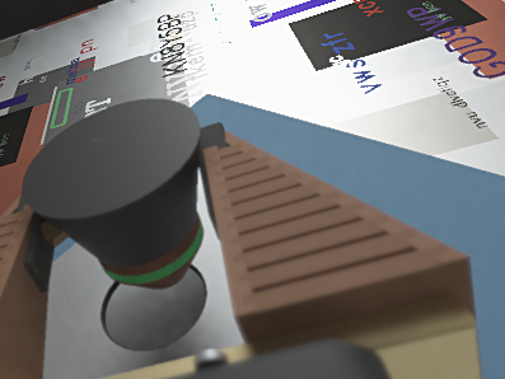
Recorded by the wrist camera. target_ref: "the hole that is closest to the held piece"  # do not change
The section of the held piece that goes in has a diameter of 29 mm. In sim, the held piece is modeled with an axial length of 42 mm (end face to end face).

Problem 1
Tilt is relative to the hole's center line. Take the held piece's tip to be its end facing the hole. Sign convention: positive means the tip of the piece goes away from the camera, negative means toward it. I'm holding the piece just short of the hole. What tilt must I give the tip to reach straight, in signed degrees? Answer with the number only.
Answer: 2.0

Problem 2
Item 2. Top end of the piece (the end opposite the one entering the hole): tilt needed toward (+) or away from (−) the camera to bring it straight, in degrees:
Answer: 2.0°

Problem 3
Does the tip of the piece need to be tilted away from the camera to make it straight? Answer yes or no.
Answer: yes

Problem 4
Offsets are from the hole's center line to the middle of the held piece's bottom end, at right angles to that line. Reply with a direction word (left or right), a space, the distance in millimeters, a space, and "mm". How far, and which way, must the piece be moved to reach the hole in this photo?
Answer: left 6.6 mm

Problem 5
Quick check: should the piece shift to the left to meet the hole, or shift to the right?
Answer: It should shift to the left.
